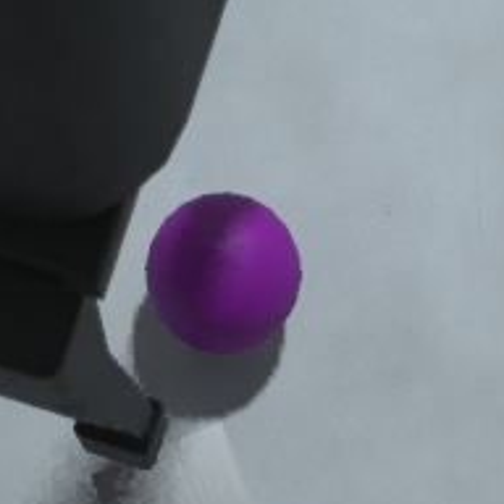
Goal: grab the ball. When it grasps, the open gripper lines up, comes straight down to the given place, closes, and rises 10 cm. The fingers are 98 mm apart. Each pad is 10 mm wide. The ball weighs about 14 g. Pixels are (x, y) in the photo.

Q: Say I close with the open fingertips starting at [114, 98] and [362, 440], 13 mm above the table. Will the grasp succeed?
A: Yes
